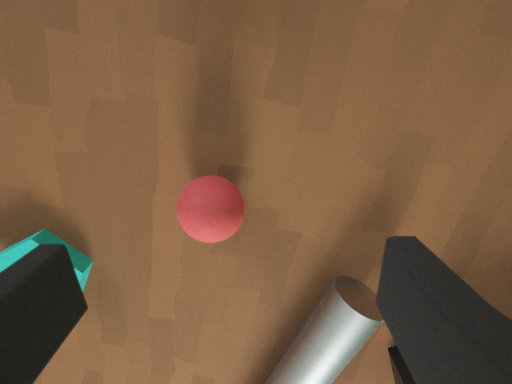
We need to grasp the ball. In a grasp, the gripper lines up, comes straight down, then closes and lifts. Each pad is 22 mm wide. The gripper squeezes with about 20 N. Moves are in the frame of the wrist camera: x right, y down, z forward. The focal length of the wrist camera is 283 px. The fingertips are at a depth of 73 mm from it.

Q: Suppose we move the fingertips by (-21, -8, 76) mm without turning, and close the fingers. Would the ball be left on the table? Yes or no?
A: Yes
